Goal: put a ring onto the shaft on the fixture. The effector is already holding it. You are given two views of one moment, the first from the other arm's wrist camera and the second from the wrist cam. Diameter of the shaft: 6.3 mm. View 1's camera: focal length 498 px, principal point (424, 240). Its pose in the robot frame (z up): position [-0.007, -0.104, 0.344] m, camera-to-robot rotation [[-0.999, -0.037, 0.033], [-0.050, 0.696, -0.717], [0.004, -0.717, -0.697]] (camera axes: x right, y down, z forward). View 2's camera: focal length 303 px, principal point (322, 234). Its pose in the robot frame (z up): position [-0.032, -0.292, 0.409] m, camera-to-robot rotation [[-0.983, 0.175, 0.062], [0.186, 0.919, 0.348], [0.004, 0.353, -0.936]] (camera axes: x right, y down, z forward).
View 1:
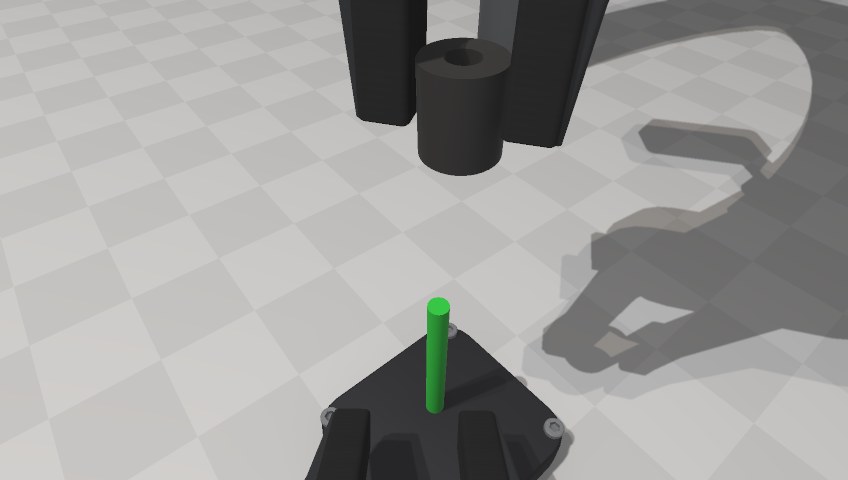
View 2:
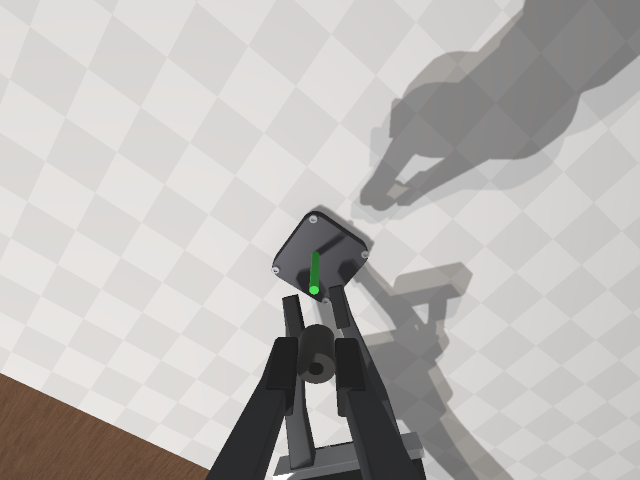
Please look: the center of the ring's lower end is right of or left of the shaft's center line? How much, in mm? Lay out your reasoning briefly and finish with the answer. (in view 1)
Leading end at (459, 151), shaft at (438, 306)
Gap along the axis ≈ 49.4 mm
Pushed straight on, it lands at (450, 301)
Its miss has a component of 11.3 px right
Scale that way ≈ 3.63 px/mm
Offset = 11.3 / 3.63 = 3.1 mm
So: 3.1 mm right
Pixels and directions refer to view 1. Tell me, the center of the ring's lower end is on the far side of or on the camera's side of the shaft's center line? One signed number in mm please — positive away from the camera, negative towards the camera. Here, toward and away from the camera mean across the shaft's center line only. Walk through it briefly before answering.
View 1: leading end at (459, 151), shaft at (438, 306)
View 2: leading end at (317, 338), shaft at (314, 290)
Let g be the gap along the axis, d the offset away from view 1's camera, and s the offset to the right in view 1
s ≈ 3.1 mm
In view 1 it looks 31.9 mm out along the axis: 0.62 g + 0.78 d - 0.01 s = 31.9
In view 2 it looks 23.6 mm out along the axis: 0.52 g - 0.84 d - 0.18 s = 23.6
Solving: g = 49.3 mm, d = 1.8 mm
So: 1.8
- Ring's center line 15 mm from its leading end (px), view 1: (462, 84)
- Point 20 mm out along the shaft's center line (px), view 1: (440, 255)
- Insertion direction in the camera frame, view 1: [0.00, 0.72, 0.70]
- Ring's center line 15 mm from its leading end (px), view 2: (316, 360)
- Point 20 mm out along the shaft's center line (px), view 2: (313, 307)
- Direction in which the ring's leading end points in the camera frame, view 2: [0.02, -0.35, 0.94]
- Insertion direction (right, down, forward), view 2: [0.00, -0.35, 0.94]
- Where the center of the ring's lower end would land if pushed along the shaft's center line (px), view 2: (318, 287)
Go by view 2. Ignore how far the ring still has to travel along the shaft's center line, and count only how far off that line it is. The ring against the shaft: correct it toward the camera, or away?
away
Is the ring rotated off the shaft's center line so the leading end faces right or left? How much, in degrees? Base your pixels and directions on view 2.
1 degree right
